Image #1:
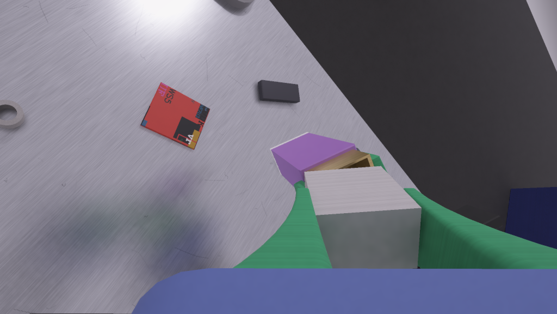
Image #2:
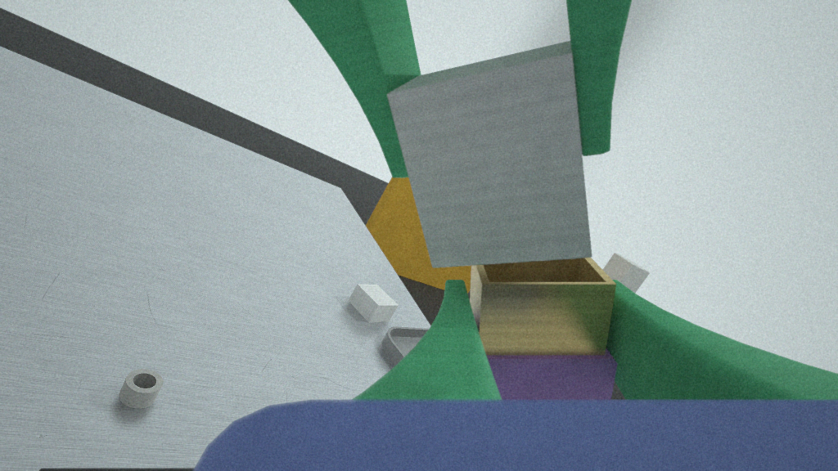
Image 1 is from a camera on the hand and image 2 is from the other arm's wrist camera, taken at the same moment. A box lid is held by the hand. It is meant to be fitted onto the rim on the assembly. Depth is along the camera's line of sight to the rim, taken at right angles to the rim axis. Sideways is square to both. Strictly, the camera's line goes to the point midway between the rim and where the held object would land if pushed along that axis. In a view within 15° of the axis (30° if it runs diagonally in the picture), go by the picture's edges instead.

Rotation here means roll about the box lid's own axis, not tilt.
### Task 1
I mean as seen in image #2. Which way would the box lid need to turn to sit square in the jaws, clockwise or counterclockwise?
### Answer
Clockwise
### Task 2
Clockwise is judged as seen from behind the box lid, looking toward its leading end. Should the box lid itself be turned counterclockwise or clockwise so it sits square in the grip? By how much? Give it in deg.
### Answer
5° clockwise
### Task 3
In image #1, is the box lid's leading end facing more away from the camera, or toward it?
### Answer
Away
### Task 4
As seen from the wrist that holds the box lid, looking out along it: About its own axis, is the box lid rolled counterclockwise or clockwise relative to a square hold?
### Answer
Counterclockwise
